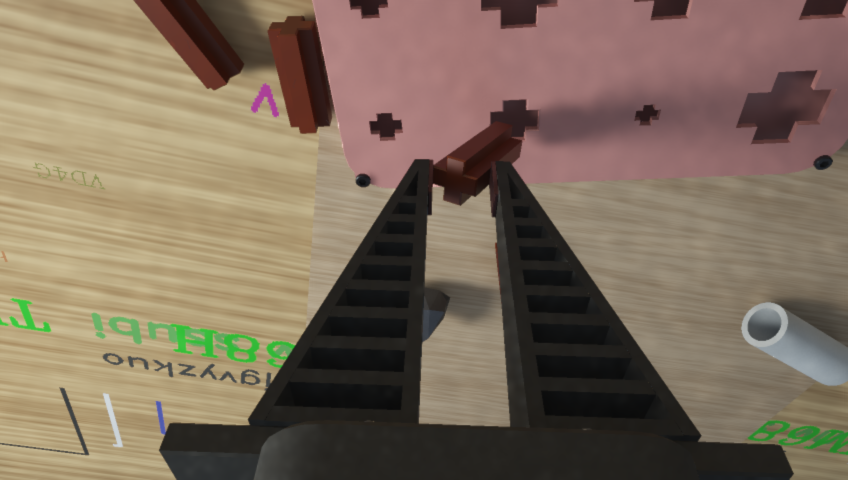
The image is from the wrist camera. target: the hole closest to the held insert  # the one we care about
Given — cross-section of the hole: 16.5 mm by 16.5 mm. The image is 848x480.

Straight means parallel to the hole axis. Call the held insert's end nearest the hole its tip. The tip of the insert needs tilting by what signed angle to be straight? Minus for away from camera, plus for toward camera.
+21°
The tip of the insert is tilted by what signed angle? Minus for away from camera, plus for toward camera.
-21°
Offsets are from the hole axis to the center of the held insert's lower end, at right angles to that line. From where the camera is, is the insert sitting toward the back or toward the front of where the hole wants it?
back
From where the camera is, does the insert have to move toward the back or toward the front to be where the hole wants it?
front
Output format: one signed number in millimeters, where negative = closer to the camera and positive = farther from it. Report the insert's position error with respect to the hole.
1.3
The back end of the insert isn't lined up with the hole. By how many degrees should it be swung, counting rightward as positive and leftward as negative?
+23°
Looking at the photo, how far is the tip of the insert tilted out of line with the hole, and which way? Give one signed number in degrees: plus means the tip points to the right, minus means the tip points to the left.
23°
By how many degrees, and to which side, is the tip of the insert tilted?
23° to the right
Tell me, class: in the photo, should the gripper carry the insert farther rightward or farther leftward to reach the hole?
It should carry it farther rightward.
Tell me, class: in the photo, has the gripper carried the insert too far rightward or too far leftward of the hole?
It has carried it too far leftward.
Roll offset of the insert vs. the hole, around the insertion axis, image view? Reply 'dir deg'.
cw 5
